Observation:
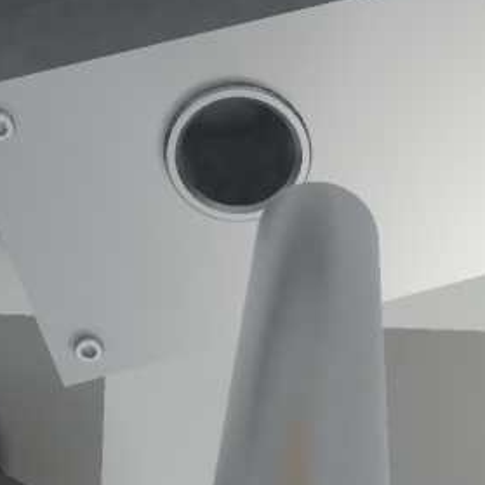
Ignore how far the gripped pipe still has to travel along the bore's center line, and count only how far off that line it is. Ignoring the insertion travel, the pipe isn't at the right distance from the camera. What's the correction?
Move it farther from the camera.
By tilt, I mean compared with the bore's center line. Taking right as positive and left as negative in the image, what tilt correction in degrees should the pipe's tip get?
-8°
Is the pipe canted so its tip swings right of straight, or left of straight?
Right
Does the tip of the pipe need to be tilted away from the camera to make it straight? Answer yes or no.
no
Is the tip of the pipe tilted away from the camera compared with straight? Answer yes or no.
yes
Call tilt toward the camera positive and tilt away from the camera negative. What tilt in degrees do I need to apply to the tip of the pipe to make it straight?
+9°
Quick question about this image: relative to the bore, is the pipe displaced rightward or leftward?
It's displaced rightward.
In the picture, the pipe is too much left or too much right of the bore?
Too much right
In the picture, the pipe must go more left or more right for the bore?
More left
